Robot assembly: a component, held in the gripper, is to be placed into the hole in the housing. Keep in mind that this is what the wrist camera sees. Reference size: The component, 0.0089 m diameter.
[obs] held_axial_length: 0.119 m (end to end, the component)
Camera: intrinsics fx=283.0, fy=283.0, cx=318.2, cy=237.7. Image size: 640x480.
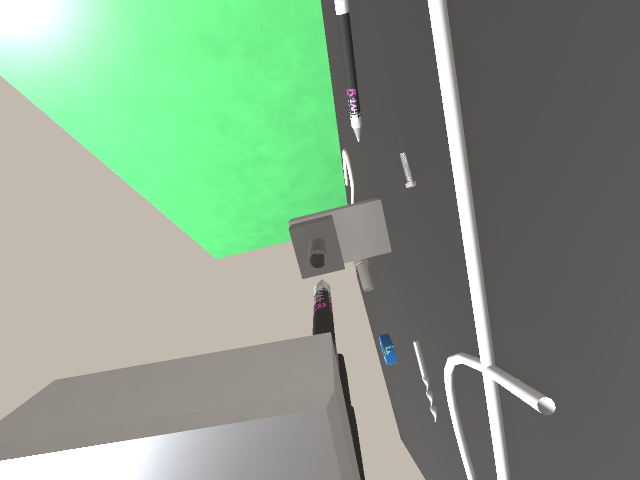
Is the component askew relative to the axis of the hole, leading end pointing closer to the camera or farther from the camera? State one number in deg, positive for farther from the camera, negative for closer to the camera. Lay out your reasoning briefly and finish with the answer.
If it were straight, the component would be seen about 20° from end-on
It's seen about 21° from end-on
Its back end leans 21 - 20 = 1° farther from the camera, so its leading end points closer to the camera
=> -1

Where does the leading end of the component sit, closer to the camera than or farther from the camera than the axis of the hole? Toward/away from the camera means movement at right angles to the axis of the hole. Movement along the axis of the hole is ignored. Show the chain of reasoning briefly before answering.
Leading end at (322, 279), hole at (317, 260)
Gap along the axis ≈ 18.3 mm
Pushed straight in, it lands at (322, 270)
Its miss has a component of 10.2 px farther from the camera
Scale that way ≈ 1.44 px/mm
Offset = 10.2 / 1.44 = 7.1 mm
=> farther
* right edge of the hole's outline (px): (326, 260)
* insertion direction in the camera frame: [0.01, -0.20, 0.98]
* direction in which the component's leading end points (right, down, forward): [0.00, -0.21, 0.98]
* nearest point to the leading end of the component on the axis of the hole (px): (317, 268)
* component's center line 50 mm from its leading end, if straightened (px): (322, 319)
